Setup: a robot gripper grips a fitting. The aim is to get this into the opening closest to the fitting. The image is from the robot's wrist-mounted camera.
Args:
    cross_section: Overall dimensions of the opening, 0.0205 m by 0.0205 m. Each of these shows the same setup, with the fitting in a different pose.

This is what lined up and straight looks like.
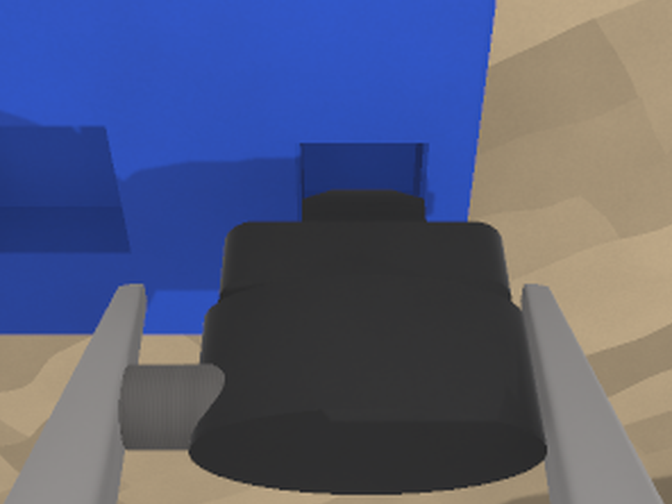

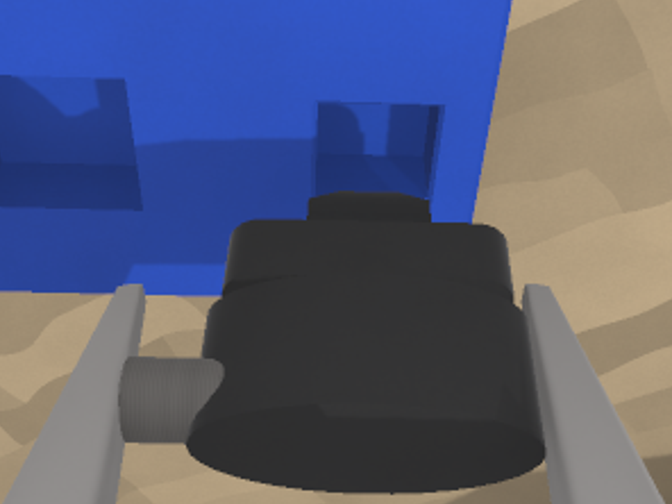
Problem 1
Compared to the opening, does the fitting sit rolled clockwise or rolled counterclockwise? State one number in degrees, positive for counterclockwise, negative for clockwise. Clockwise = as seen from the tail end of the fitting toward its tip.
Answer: +2
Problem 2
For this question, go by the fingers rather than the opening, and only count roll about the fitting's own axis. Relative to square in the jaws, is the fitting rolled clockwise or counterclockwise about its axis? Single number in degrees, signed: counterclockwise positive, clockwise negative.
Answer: 0
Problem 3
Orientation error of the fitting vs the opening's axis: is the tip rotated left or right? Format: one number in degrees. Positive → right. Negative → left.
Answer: +2
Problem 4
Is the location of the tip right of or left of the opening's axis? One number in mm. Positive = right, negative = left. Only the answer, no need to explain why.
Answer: -1.6
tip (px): [368, 213]
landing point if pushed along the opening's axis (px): [366, 172]
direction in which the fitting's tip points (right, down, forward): [0.03, -0.72, 0.69]
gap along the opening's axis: 10.8 mm

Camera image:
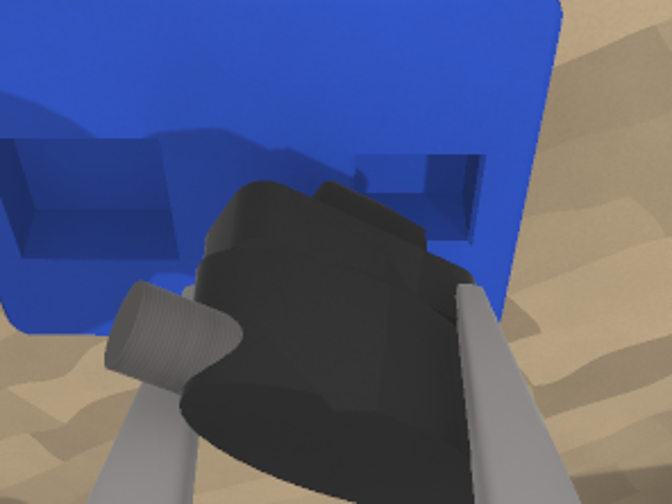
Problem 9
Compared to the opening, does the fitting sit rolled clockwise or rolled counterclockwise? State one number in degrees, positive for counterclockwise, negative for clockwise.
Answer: -32
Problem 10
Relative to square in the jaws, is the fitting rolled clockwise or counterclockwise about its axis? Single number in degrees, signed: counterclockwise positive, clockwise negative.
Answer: -32
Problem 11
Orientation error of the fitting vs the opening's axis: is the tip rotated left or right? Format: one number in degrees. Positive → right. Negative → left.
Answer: 0
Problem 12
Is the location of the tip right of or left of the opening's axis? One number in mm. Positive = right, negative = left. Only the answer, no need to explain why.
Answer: -12.1
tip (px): [343, 211]
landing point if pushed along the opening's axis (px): [343, 203]
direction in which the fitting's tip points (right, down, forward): [0.00, -0.74, 0.68]
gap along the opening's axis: 2.0 mm
